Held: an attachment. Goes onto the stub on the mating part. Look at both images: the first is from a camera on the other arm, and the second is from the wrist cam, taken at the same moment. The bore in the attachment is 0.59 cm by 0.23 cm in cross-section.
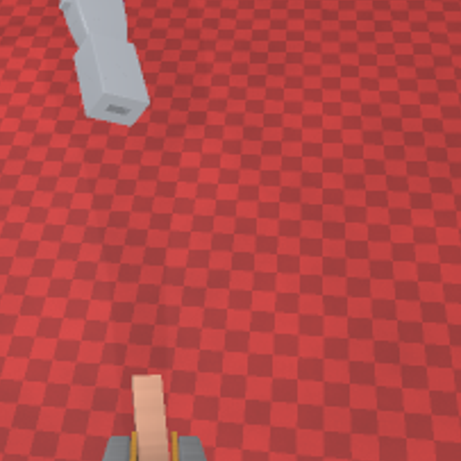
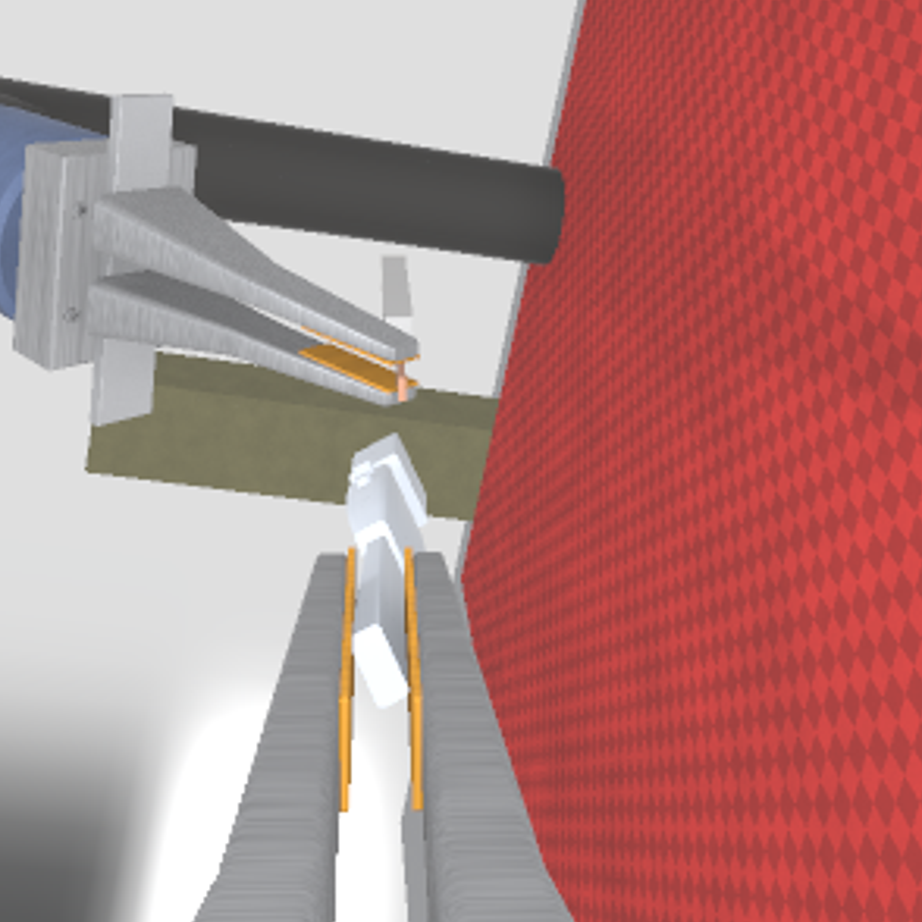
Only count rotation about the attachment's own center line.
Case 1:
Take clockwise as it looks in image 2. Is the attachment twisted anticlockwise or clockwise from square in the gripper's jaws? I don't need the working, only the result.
Anticlockwise

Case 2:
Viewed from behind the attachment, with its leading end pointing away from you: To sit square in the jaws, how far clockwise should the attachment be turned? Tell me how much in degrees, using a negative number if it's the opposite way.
+26

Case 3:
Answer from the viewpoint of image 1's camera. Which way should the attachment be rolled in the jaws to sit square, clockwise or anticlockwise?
Anticlockwise

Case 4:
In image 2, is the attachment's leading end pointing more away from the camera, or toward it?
Away

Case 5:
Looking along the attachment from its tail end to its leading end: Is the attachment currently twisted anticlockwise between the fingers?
Yes
